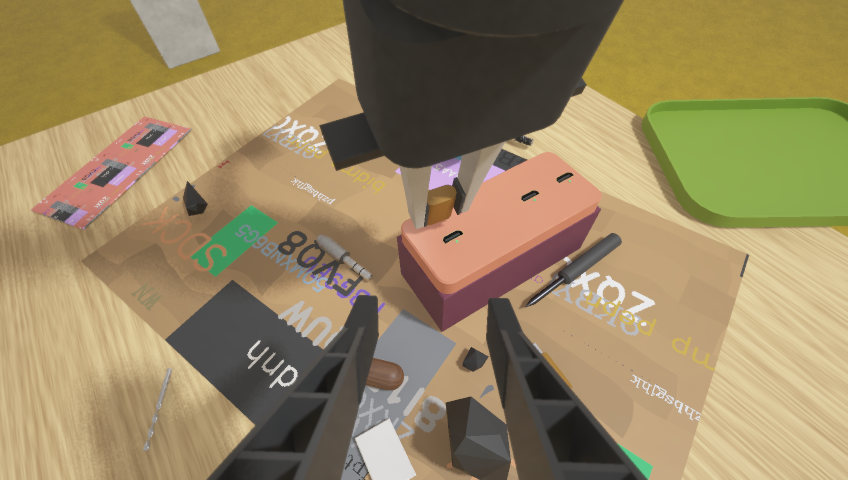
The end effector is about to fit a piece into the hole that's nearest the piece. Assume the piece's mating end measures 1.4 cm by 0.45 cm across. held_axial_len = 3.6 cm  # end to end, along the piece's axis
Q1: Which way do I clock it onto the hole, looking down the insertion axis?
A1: Counterclockwise
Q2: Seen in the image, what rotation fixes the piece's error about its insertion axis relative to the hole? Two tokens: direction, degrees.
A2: anticlockwise 10
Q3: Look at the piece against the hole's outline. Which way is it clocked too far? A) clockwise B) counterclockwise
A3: A
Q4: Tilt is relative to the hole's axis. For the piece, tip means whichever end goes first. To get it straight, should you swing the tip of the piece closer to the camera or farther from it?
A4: closer
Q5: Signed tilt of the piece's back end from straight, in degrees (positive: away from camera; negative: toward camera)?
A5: -13°
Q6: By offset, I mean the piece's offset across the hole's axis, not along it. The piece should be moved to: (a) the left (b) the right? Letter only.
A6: b
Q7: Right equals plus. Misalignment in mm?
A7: -12 mm
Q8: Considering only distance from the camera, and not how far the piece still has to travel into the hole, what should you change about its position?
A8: Move it closer to the camera
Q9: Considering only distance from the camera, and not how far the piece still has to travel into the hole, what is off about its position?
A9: It is too far from the camera
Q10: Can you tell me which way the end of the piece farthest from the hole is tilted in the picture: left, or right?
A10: Right
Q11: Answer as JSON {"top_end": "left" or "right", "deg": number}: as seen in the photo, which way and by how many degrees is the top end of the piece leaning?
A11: {"top_end": "right", "deg": 4}
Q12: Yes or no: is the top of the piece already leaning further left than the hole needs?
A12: no
